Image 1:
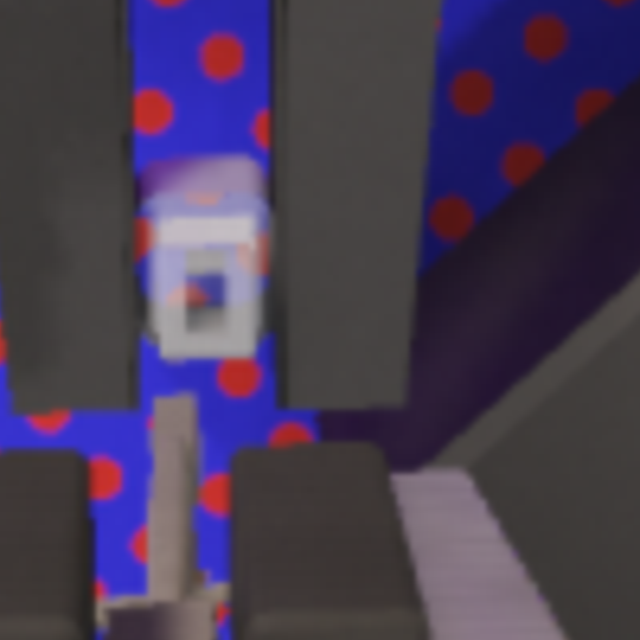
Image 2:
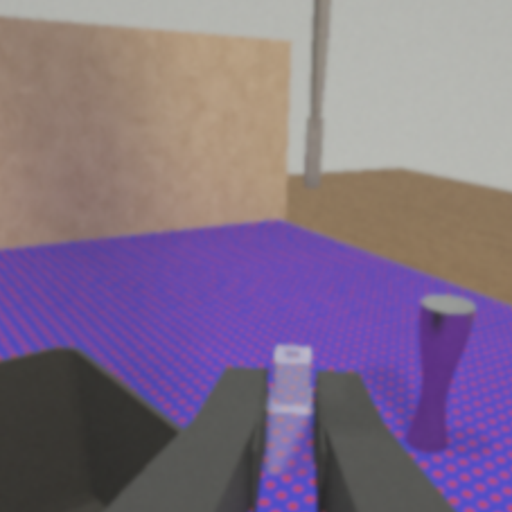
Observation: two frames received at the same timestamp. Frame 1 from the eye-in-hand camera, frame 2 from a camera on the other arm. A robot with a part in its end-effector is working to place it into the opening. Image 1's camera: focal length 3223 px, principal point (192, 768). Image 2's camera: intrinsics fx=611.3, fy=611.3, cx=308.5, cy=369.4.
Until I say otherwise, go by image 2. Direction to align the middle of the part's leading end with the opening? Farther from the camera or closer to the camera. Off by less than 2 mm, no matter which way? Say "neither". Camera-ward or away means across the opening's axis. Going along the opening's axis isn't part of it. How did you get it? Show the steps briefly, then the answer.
Image 2: tip at (311, 187), opening at (293, 353)
Image 1: tip at (178, 421), opening at (207, 303)
Let g be the gap along the axis, d the offset away from image 2's camera, and s the offset to the right in image 2
s ≈ 2.0 mm
In image 2 it looks 27.8 mm out along the axis: 0.93 g + 0.37 d = 27.8
In image 1 it looks 6.6 mm out along the axis: 0.23 g + 0.97 d - 0.04 s = 6.6
Solving: g = 30.0 mm, d = -0.2 mm
Final answer: neither
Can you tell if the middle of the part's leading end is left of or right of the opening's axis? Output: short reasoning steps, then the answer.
Tip at (311, 187), opening at (293, 353)
Gap along the axis ≈ 29.9 mm
Pushed straight in, it lands at (303, 353)
Its miss has a component of 10.8 px right
Scale that way ≈ 5.37 px/mm
Offset = 10.8 / 5.37 = 2.0 mm
Final answer: Right
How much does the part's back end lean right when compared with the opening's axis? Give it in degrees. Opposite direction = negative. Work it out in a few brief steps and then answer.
Tip at (311, 187)
20 mm back along its center line: (319, 53)
If it were straight, that would be at (317, 53)
The difference has a component of 1.6 px right
At about 6.47 px/mm, that's 1.6 / 6.47 = 0.2 mm
Its back end leans asin(0.2 / 20) = 1° that way, so its tip points left
Final answer: 1
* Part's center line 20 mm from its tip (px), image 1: (175, 523)
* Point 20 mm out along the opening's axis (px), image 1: (211, 379)
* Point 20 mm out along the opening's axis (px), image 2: (297, 246)
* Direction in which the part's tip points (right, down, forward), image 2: [-0.06, 0.92, 0.39]
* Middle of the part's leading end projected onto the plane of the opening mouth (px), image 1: (176, 302)
